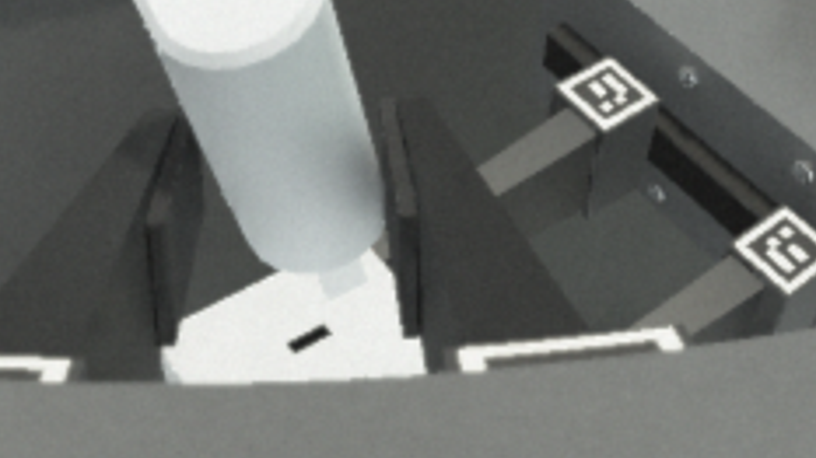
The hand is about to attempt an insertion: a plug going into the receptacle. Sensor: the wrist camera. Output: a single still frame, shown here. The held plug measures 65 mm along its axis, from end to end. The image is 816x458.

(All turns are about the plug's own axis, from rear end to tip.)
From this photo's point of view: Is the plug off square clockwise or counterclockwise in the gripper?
counterclockwise
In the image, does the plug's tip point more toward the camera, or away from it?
away
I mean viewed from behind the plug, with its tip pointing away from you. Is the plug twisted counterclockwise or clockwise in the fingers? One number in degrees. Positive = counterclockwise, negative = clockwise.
23
